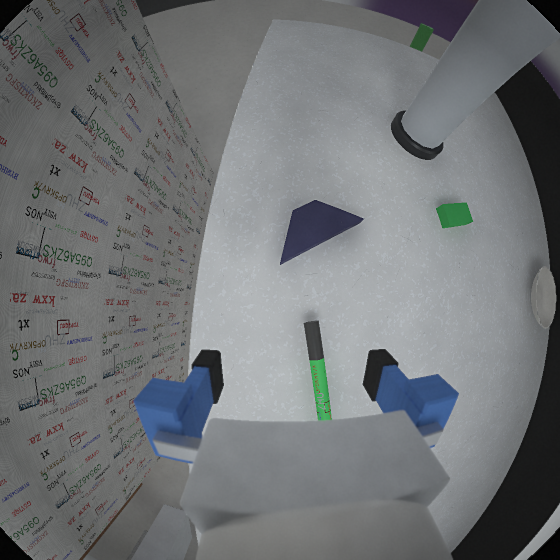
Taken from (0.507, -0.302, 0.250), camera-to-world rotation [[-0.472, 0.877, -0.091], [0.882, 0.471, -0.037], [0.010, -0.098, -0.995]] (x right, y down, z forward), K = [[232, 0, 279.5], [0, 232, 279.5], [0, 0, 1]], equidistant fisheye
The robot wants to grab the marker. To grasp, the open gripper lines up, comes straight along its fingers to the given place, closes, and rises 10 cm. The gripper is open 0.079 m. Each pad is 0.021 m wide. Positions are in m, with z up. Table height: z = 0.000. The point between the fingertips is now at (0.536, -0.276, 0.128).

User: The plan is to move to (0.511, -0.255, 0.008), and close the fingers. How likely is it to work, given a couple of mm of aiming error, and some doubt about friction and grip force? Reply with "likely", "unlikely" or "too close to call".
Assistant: likely

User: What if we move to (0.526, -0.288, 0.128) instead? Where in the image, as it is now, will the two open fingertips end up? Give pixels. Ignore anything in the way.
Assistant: (210, 344) and (356, 345)

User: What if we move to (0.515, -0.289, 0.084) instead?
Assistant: (232, 319) and (341, 320)

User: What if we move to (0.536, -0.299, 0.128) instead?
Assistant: (187, 348) and (331, 352)

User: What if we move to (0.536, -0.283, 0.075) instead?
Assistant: (230, 345) and (333, 346)

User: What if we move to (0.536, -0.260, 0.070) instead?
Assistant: (257, 358) and (355, 357)

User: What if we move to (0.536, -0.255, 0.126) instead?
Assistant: (257, 386) and (391, 380)

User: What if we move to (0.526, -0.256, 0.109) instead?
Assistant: (264, 363) and (385, 358)
